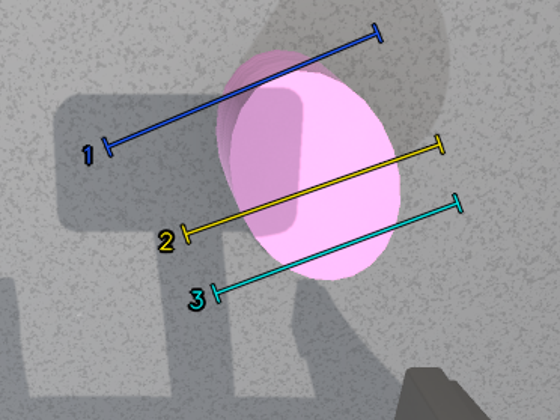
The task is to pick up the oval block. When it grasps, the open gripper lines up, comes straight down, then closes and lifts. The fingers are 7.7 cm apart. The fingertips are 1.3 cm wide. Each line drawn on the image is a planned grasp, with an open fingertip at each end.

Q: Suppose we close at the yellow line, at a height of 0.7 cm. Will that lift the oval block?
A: Yes.
